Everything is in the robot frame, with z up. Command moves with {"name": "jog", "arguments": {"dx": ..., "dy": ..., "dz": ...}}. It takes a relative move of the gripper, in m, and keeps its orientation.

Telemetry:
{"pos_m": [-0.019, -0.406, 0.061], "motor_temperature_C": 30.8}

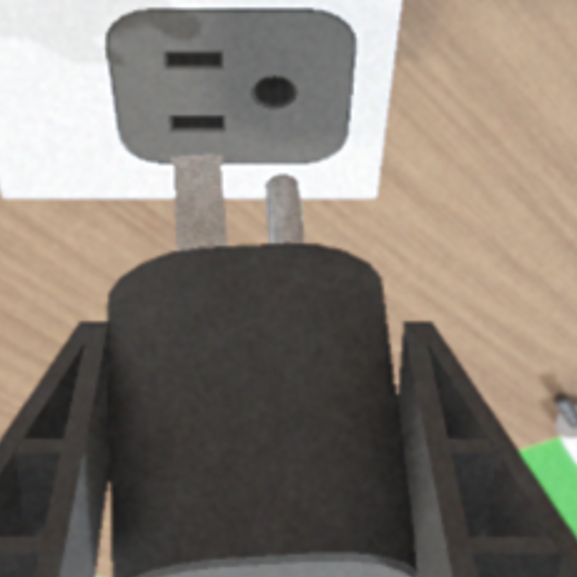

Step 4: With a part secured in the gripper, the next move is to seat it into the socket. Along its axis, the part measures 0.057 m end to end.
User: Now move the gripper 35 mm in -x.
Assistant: {"name": "jog", "arguments": {"dx": -0.035, "dy": 0.000, "dz": 0.000}}
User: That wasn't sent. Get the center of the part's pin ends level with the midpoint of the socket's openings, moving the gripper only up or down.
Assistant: {"name": "jog", "arguments": {"dx": 0.000, "dy": 0.000, "dz": -0.017}}
